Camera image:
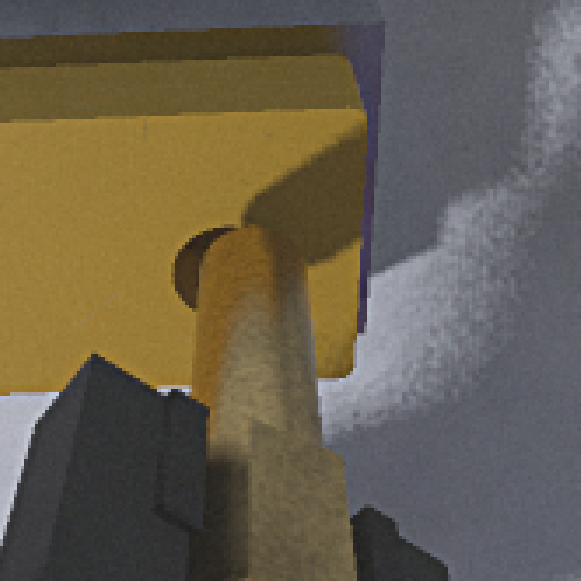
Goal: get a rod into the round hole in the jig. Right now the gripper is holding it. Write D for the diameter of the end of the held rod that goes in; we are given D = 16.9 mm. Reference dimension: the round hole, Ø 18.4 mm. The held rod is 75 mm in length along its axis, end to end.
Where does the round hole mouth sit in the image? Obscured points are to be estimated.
[228, 274]

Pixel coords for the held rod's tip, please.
[254, 275]

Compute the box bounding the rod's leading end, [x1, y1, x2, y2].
[200, 226, 307, 321]

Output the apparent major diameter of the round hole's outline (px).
111 px

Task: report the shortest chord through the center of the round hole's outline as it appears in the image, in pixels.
92 px

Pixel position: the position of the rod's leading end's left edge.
[200, 277]

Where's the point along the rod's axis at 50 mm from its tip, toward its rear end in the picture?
[254, 484]

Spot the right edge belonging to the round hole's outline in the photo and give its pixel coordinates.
[283, 270]

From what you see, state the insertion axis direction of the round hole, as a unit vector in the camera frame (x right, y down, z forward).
[-0.05, -0.66, 0.75]

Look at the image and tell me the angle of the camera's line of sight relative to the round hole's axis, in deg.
34 degrees

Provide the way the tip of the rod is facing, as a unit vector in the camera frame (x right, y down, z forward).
[0.00, -0.59, 0.81]

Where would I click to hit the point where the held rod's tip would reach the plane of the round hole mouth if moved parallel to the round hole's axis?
[252, 250]

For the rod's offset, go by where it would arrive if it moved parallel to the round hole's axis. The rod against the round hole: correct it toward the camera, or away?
away

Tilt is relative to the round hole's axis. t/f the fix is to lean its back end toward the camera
false

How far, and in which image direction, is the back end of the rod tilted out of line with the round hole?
2° to the left

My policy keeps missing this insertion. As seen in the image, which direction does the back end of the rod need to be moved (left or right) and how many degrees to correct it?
Right, 2 degrees

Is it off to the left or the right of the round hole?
right

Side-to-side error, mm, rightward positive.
4.1 mm
